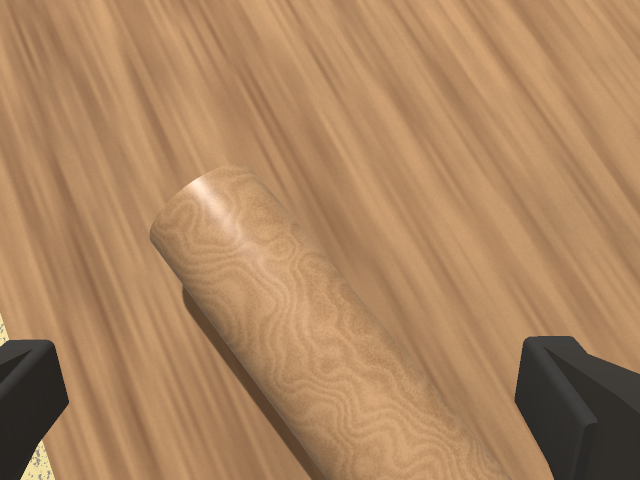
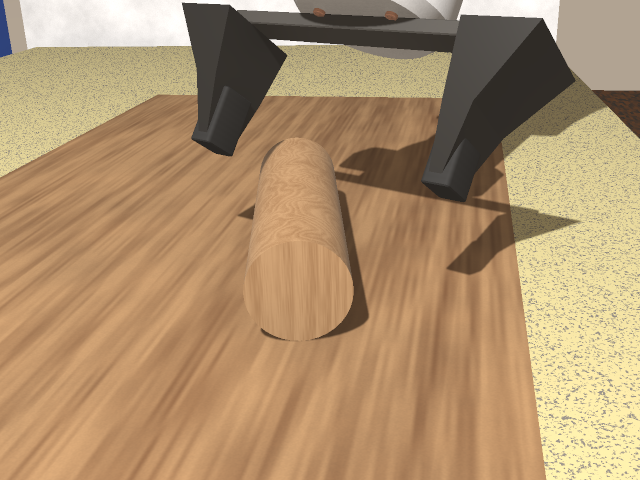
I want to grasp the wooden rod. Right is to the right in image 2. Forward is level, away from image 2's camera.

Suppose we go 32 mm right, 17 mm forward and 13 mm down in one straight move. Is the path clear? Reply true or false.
false
